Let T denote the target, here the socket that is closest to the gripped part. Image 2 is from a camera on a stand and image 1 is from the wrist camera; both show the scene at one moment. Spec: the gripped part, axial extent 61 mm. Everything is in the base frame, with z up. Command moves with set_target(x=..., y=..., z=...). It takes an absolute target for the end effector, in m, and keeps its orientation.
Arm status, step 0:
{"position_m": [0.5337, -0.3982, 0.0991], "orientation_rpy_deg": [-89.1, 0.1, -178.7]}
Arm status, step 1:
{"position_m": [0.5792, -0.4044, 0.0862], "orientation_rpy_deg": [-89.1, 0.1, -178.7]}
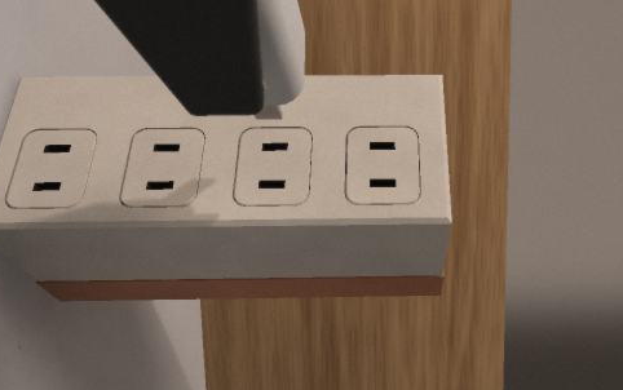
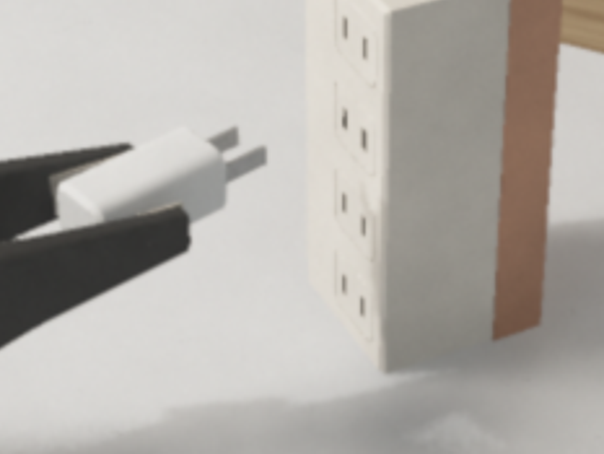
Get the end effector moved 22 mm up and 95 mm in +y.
set_target(x=0.5792, y=-0.3094, z=0.1082)
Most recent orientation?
[-89.1, 0.1, -178.7]
